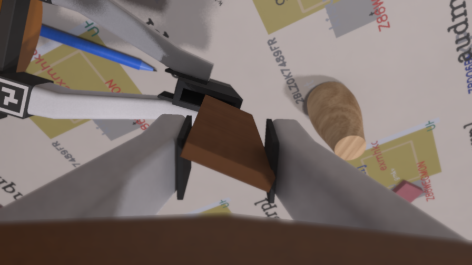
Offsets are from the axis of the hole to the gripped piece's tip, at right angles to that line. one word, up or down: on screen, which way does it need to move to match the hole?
up
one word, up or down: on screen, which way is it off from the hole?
down
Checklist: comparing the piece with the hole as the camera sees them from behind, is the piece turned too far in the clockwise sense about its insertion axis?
Yes
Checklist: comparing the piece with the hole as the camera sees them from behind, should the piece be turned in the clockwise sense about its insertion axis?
No
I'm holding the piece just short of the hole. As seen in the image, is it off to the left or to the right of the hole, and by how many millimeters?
To the right, 9 mm
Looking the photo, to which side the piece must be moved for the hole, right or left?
Left
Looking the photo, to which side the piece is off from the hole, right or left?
Right
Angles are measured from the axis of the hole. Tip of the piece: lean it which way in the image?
Left
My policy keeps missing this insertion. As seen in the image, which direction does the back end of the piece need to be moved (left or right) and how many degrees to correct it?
Right, 5.9 degrees
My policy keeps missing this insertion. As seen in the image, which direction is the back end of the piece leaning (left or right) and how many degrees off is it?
Left, 5.9 degrees
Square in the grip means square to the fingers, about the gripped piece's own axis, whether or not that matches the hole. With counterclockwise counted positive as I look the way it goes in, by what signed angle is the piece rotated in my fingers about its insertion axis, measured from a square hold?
-21.4°
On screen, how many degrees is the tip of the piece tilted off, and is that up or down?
1.6°, down
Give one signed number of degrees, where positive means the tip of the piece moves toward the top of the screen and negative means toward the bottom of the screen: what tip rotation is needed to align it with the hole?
1.6
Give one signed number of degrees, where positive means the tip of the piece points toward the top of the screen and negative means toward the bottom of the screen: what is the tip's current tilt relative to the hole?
-1.6
